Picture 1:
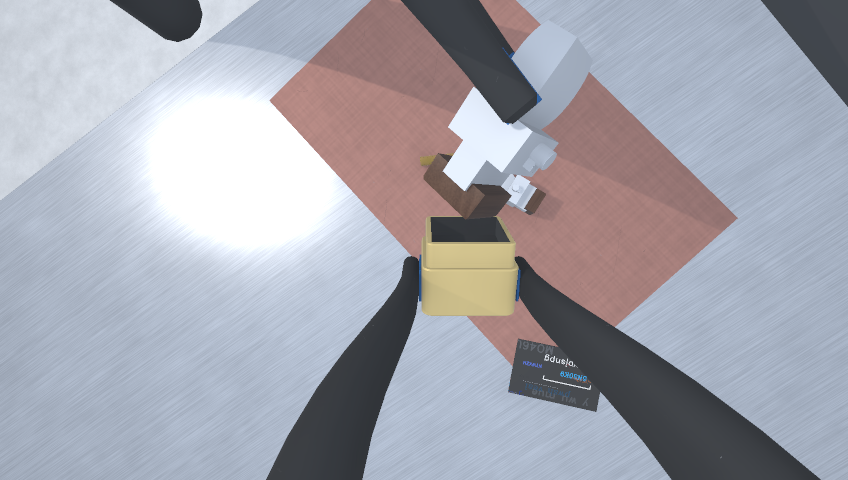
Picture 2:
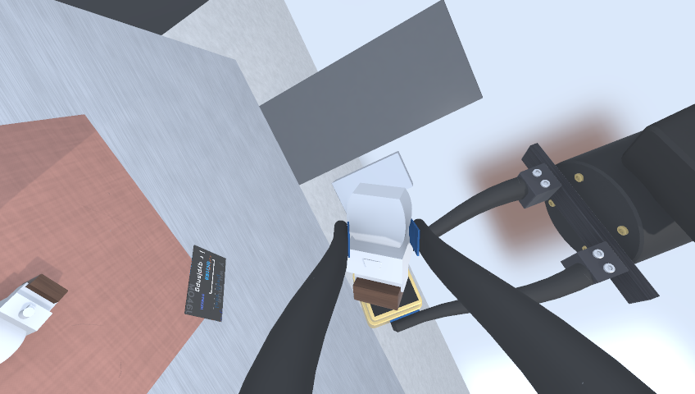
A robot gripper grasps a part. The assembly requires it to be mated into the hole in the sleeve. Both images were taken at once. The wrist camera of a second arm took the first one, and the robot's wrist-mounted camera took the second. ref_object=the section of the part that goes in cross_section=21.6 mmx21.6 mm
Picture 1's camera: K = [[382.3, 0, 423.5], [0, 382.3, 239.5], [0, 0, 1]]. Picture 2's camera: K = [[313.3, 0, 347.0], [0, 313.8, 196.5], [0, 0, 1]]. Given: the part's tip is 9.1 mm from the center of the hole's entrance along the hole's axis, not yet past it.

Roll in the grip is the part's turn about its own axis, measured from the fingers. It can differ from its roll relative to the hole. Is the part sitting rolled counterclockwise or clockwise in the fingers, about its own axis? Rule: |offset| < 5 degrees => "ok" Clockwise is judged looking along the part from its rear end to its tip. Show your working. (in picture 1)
Across its tip, its midline runs from [439, 180] to [480, 218]
Square in the fingers, that would run from [435, 181] to [483, 216]
So it's rolled about 23° clockwise
=> Clockwise
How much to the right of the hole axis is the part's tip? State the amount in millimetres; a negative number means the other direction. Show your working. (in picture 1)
Tip at [459, 198], hole at [466, 228]
Gap along the axis ≈ 9.1 mm
Pushed straight in, it lands at [458, 223]
Its miss has a component of 8.6 px left
Scale that way ≈ 2.88 px/mm
Offset = 8.6 / 2.88 = 3.0 mm
=> -3.0
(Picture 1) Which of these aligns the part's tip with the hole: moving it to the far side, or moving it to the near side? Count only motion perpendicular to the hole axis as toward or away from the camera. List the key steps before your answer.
Picture 1: tip at [459, 198], hole at [466, 228]
Picture 2: tip at [381, 289], hole at [387, 285]
Let g be the gap along the axis, d the offset away from picture 1's camera, and s the offset to the right in picture 1
s ≈ -3.0 mm
In picture 1 it looks 10.1 mm out along the axis: 0.94 g + 0.34 d = 10.1
In picture 2 it looks -2.1 mm across the axis (right is positive): -0.82 d - 0.57 s = -2.1
Solving: g = 9.1 mm, d = 4.6 mm
=> Near side
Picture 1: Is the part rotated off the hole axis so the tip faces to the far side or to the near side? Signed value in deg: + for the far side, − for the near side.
5
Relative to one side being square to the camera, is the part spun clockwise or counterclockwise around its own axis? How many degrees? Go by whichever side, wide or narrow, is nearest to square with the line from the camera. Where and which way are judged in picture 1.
Clockwise, 24 degrees
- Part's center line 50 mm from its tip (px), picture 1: [555, 63]
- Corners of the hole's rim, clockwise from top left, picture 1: [430, 217], [496, 217], [510, 242], [431, 242]
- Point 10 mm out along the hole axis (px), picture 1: [468, 200]
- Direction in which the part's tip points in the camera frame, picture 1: [-0.52, 0.74, 0.44]
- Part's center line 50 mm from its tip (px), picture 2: [379, 204]
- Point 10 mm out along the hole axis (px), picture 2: [389, 281]
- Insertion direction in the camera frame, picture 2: [0.04, 0.47, 0.88]
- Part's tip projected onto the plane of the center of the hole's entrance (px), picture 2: [380, 293]
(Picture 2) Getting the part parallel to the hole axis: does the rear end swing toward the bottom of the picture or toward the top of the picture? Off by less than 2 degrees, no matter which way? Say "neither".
Down
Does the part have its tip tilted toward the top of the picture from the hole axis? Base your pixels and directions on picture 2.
No
